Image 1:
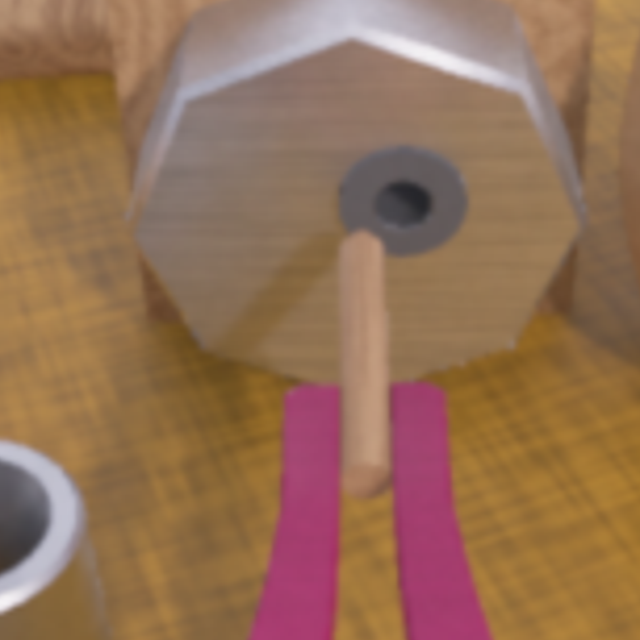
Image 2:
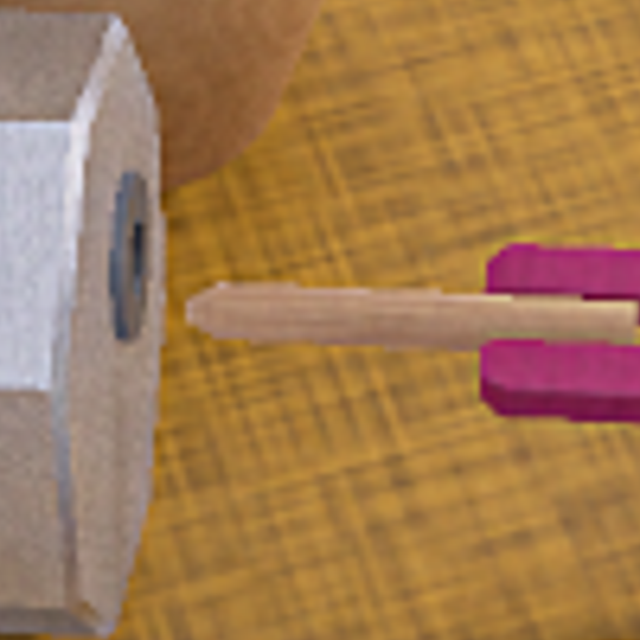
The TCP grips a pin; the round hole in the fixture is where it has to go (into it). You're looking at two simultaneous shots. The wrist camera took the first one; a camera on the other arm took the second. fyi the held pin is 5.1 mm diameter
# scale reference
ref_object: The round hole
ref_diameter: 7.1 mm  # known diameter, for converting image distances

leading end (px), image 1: [361, 235]
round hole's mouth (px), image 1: [403, 205]
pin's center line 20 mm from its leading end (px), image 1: [363, 345]
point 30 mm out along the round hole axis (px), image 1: [413, 369]
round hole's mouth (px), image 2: [137, 257]
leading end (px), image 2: [185, 309]
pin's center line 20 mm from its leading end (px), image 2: [403, 319]
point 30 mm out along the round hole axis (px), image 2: [461, 271]
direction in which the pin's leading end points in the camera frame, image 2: [-0.99, -0.06, 0.09]
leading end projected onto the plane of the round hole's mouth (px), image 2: [131, 307]
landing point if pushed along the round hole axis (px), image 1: [360, 211]
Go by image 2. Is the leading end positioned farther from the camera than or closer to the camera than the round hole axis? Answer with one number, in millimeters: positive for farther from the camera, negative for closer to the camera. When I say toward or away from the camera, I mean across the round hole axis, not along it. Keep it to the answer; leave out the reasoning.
-2.6
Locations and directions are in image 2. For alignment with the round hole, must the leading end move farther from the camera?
yes
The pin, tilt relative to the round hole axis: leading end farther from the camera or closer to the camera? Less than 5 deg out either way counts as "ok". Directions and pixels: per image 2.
ok
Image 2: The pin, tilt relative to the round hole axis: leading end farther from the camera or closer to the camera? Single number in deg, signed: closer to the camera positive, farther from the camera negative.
0
